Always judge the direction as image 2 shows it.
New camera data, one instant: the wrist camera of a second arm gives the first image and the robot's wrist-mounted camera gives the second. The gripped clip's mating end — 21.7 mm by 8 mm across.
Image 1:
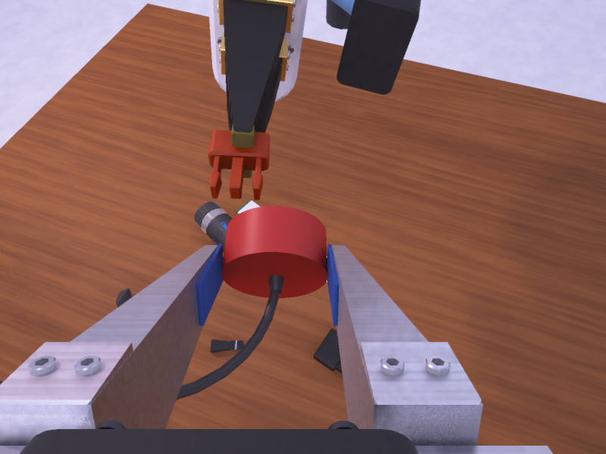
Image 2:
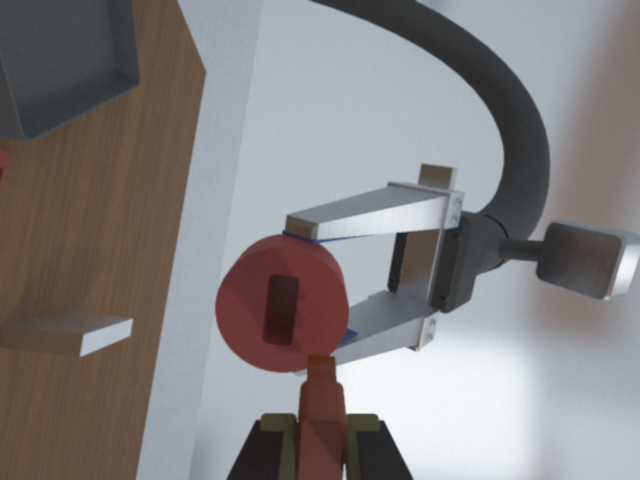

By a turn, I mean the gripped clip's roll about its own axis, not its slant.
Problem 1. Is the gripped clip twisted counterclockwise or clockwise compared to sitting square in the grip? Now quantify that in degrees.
3° clockwise
